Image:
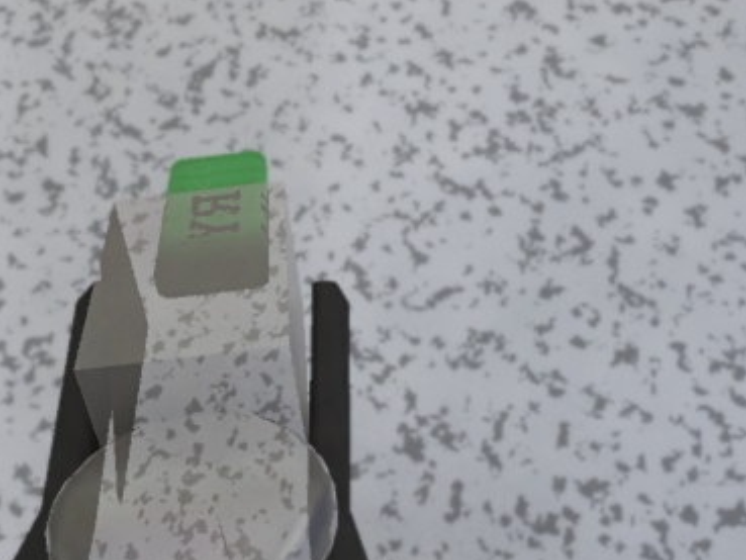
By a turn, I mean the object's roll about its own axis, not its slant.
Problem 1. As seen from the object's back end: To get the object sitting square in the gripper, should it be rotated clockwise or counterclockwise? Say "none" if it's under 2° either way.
Clockwise
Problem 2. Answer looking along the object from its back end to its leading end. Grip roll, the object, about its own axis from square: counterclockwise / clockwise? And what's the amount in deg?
Counterclockwise, 6°
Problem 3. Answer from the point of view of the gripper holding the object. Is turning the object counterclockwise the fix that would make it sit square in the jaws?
No
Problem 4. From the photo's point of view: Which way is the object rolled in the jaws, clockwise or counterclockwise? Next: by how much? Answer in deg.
Counterclockwise, 6°
